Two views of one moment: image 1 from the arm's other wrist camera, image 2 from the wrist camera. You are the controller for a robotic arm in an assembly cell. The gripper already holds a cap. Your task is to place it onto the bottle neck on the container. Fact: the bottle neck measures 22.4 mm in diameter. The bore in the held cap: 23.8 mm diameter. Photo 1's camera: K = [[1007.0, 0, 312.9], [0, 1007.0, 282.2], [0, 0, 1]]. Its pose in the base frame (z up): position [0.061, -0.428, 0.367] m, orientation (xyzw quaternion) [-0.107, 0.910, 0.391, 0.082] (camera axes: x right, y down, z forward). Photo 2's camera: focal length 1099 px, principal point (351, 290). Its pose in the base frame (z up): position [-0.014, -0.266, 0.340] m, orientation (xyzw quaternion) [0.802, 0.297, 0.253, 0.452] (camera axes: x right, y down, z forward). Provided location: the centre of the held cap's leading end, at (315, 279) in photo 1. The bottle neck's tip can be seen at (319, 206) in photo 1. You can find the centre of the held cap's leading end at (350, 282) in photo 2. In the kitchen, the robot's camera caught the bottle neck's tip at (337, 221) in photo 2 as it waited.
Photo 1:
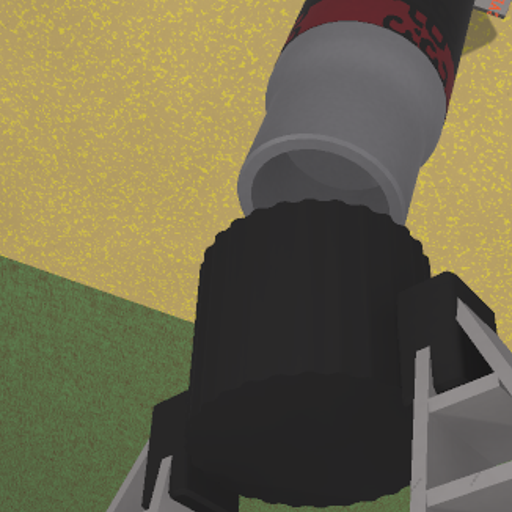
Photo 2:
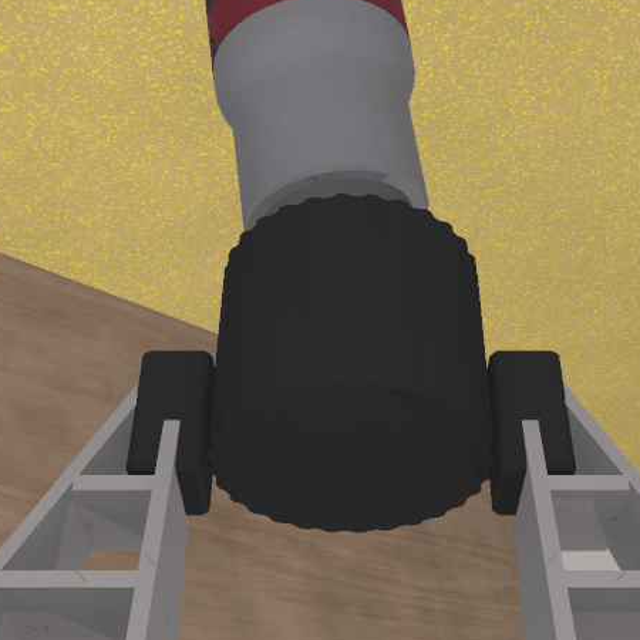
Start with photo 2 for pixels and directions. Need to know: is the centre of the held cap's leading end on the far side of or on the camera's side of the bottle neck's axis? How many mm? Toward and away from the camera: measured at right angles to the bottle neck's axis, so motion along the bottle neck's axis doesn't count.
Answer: camera's side, 3.4 mm
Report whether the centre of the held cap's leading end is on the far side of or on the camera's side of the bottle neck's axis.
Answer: camera's side
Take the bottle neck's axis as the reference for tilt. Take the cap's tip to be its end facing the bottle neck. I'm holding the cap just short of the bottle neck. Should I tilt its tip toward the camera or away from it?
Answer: Toward the camera.
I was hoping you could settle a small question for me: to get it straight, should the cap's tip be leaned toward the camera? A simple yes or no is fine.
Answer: Yes
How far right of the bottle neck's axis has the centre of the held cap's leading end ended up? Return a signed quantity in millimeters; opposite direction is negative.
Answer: 0.5
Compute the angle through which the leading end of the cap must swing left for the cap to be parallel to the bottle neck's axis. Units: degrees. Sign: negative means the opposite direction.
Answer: 7
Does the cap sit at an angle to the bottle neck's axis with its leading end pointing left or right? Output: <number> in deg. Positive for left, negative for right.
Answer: -7
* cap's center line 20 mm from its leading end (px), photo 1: (315, 417)
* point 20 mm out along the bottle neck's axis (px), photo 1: (279, 318)
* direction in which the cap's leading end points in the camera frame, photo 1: [0.00, -0.77, 0.64]
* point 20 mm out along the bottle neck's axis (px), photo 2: (360, 373)
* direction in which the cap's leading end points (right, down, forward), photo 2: [0.00, -0.77, 0.64]
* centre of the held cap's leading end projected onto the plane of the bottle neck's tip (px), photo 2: (338, 206)
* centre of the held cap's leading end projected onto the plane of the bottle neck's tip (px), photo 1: (333, 225)
